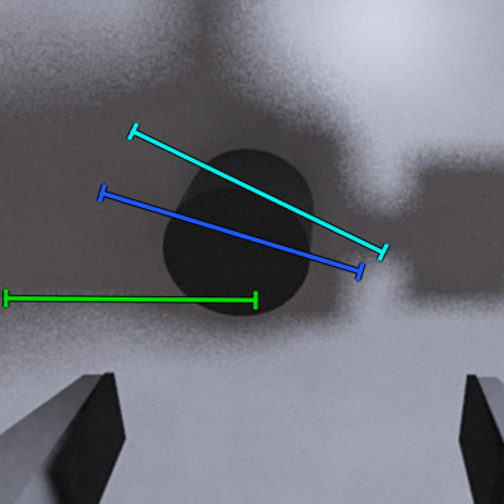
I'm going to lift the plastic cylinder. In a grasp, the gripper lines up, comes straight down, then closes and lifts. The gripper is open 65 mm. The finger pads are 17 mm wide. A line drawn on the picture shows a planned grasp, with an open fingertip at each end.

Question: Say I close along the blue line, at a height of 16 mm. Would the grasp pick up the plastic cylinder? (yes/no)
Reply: yes
